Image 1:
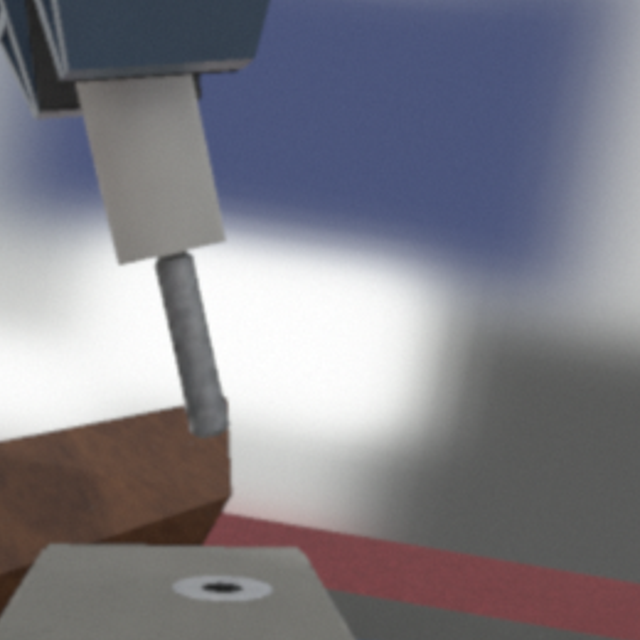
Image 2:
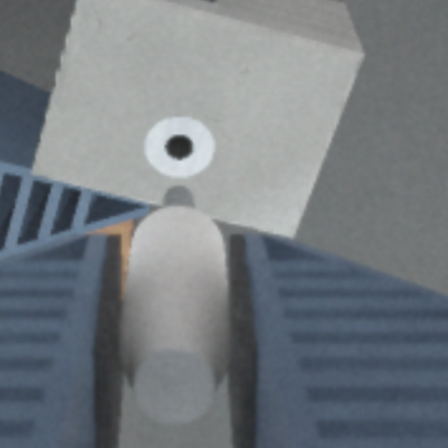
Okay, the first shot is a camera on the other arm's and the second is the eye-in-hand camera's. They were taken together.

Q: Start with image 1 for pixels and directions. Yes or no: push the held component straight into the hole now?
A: No. Swing the held component's rear end 13 degrees right and 5 degrees to the far side, pivoting on its leading end. Move the held component 1 mm right and 1 mm to the far side. Then push it straight in.
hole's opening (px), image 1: [222, 588]
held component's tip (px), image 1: [211, 434]
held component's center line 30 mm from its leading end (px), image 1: [144, 127]
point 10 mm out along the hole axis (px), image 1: [224, 490]
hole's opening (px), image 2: [179, 147]
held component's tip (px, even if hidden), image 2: [178, 198]
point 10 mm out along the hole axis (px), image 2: [179, 184]
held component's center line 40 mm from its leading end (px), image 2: [175, 340]
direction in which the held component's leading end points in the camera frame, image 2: [0.01, -0.14, 0.99]
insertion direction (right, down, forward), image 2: [0.00, -0.38, 0.93]
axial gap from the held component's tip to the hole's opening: 16 mm
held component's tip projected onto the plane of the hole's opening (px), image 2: [178, 138]
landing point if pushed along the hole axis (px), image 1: [209, 589]

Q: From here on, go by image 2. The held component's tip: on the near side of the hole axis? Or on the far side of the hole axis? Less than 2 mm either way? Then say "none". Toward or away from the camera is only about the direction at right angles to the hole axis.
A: none
